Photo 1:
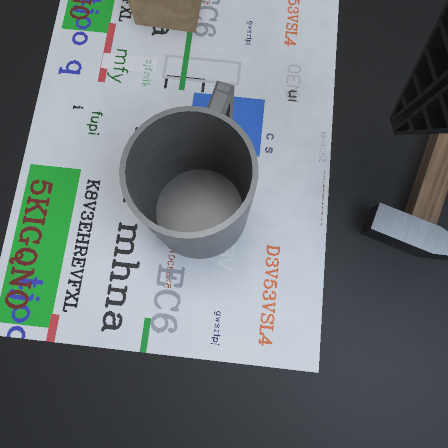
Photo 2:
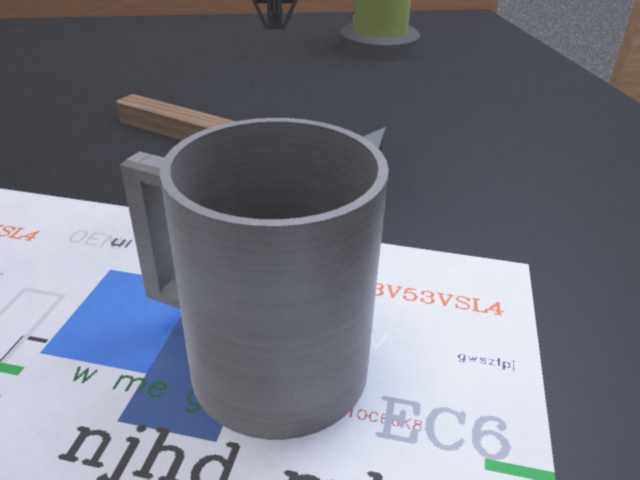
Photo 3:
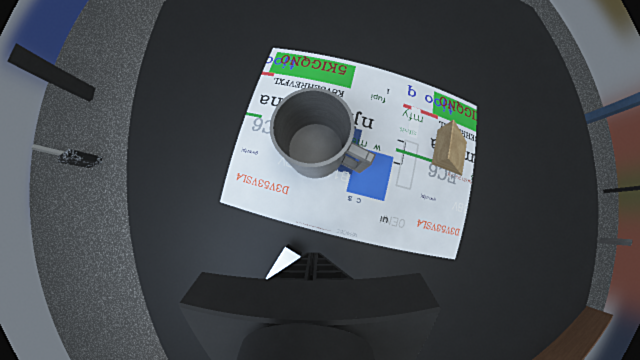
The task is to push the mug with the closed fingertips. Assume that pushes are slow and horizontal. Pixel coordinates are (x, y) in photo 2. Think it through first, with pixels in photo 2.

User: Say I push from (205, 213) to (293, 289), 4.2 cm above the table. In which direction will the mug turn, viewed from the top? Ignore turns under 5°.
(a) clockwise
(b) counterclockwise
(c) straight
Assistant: Center of mass: (265, 285)
Looking along the push, its line passes 1.0 cm left of the center of mass.
Pushing on the left turns it clockwise.
Answer: a
